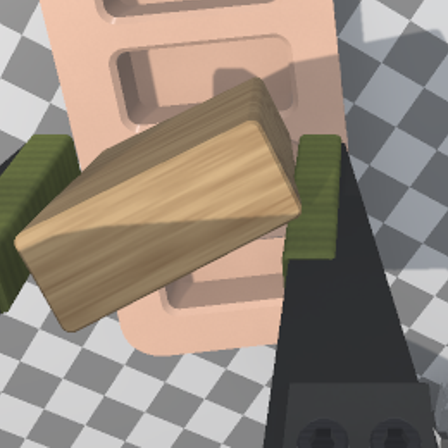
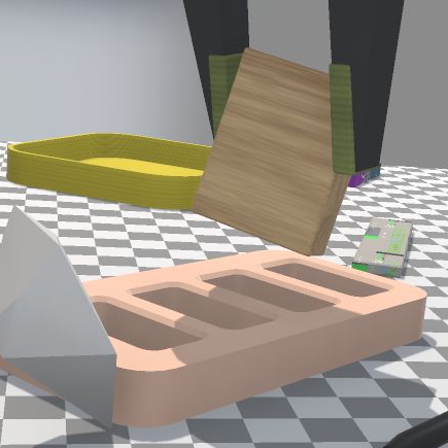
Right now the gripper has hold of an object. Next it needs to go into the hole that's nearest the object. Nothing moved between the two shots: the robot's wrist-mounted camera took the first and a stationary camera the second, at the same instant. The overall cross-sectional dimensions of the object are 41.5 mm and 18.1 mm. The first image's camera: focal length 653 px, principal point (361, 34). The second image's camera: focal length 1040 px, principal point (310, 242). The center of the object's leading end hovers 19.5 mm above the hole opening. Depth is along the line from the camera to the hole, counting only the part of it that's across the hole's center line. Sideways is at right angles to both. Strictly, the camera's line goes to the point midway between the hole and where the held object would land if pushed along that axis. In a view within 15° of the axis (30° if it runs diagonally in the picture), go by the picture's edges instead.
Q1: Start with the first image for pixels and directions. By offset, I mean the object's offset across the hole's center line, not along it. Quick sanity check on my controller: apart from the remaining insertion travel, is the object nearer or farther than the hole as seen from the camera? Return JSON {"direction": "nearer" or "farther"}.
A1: {"direction": "farther"}
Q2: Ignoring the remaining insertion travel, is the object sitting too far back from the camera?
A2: Yes.
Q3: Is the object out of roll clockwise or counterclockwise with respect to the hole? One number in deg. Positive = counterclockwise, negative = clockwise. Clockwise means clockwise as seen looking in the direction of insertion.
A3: 19
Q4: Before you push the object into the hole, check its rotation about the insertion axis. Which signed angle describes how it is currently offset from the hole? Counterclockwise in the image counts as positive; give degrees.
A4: +19°
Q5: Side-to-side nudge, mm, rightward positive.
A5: -4.2 mm
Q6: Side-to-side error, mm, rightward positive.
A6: 4.2 mm
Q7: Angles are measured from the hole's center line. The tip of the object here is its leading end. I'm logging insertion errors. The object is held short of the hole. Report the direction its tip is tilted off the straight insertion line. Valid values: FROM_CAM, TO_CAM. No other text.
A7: FROM_CAM
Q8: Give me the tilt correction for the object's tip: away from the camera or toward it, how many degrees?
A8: Toward the camera, 15°
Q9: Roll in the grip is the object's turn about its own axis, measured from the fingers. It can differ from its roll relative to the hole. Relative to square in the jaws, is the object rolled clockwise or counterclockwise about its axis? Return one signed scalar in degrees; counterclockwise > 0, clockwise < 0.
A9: 25
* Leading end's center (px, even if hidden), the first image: (197, 146)
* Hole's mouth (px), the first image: (205, 84)
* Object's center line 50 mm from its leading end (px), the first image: (165, 218)
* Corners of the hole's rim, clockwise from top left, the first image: (112, 54), (284, 38), (294, 112), (128, 128)
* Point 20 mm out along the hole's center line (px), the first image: (190, 116)
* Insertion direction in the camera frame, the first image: [-0.06, -0.31, 0.95]
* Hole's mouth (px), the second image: (267, 289)
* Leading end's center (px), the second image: (257, 233)
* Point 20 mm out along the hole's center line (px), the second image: (273, 229)
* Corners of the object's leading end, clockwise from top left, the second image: (190, 211), (211, 213), (322, 255), (306, 256)
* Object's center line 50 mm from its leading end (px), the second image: (309, 82)
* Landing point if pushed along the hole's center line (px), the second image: (251, 293)
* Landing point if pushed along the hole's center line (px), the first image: (211, 111)
